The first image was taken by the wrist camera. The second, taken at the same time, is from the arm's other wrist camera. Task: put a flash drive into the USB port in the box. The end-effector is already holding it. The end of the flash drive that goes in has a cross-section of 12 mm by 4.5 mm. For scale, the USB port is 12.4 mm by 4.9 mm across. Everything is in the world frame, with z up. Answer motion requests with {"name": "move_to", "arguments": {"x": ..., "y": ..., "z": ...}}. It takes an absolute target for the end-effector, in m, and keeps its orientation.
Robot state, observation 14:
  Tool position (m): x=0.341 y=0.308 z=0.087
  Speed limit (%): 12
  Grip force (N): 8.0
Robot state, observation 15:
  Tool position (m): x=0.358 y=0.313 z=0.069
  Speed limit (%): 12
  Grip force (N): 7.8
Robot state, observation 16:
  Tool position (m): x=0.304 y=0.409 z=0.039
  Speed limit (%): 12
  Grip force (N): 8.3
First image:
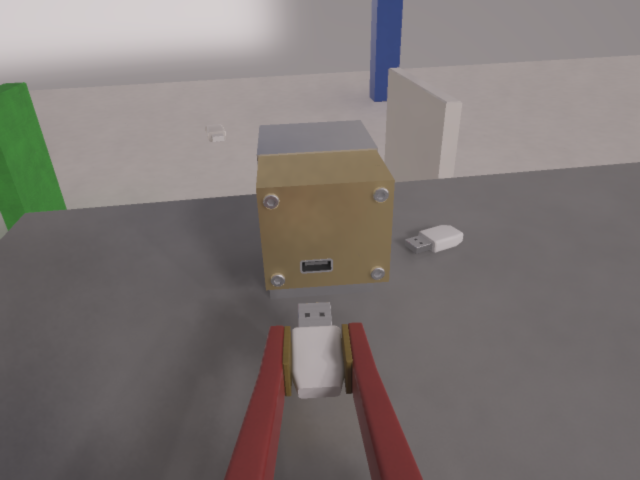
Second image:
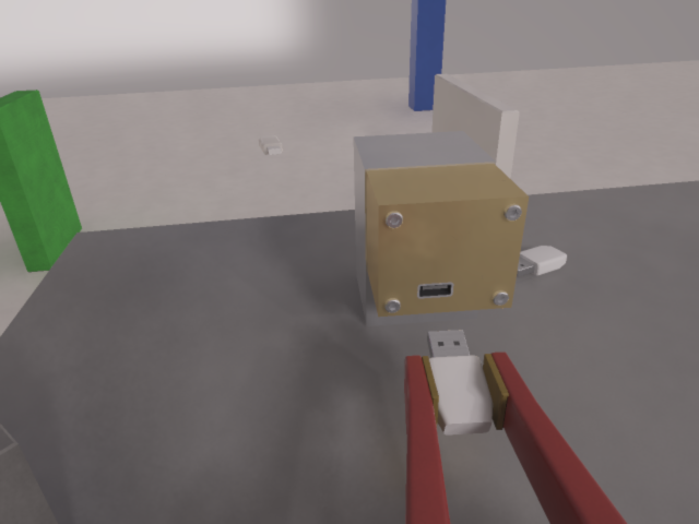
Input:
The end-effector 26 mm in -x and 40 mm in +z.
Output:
{"name": "move_to", "arguments": {"x": 0.278, "y": 0.409, "z": 0.079}}
